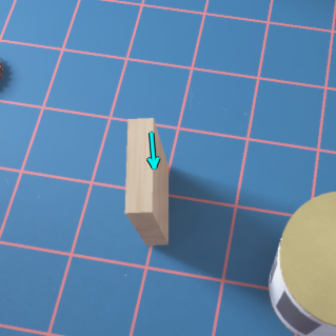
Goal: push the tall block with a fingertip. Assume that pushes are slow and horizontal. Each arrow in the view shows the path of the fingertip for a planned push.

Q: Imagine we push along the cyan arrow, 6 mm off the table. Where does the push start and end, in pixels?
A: From (151, 133) to (154, 167)

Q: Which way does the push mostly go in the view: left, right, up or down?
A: down

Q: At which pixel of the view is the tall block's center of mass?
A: (149, 186)

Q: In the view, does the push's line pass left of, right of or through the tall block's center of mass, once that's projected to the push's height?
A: Through it

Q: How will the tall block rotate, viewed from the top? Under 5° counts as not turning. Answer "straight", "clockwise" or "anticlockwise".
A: straight
